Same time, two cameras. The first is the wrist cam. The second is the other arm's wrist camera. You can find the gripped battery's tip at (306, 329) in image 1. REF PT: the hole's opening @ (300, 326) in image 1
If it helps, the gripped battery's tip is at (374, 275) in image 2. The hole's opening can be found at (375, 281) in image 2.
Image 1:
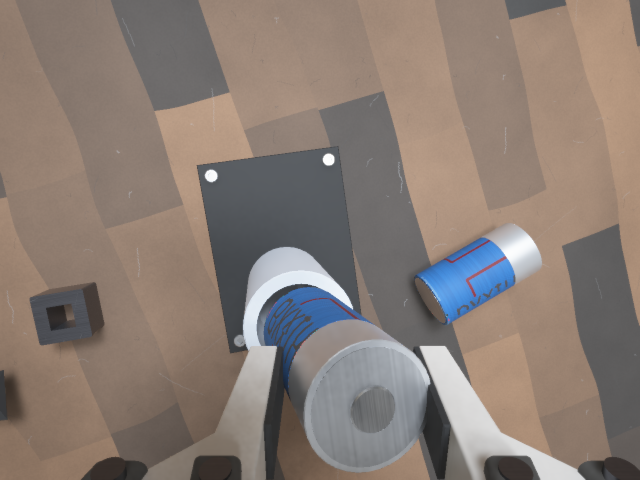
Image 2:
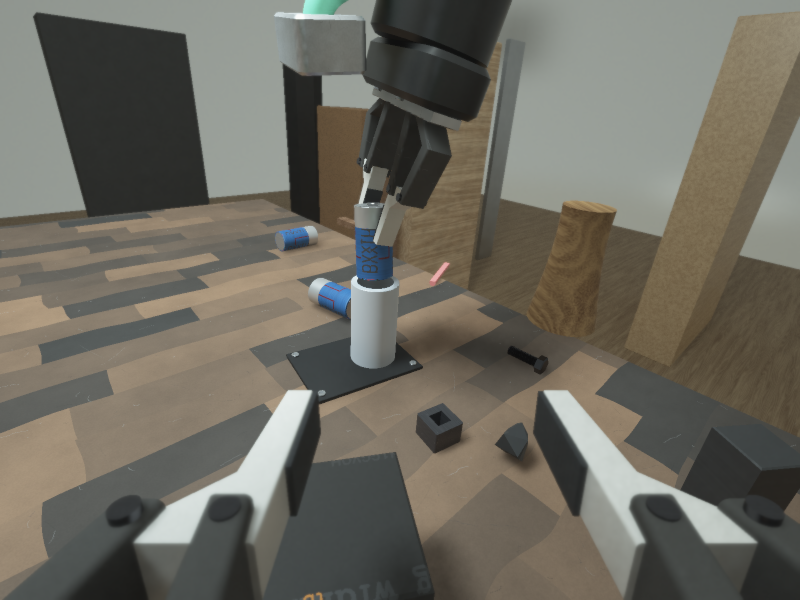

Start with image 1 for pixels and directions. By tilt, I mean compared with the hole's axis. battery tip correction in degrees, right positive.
7
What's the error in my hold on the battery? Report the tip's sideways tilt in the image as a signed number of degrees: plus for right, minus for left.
-7°
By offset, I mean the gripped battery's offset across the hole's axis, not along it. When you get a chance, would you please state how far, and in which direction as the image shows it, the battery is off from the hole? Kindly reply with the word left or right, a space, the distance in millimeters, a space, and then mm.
right 2 mm
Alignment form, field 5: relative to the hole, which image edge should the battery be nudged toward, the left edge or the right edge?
Left edge
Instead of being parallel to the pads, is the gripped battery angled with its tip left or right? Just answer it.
left
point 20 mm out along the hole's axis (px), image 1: (307, 349)
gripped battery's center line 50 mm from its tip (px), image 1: (371, 407)
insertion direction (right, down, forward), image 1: [-0.14, -0.10, 0.98]
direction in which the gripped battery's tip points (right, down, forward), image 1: [-0.27, -0.09, 0.96]
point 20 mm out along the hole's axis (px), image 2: (376, 254)
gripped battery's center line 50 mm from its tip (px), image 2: (373, 204)
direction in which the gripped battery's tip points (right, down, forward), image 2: [0.00, 0.95, 0.31]
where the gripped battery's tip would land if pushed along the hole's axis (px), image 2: (374, 280)
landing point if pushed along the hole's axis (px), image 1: (305, 326)
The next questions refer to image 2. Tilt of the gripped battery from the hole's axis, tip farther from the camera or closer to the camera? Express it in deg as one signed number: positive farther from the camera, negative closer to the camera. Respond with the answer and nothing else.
-7
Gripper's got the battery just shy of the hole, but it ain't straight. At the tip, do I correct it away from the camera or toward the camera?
Away
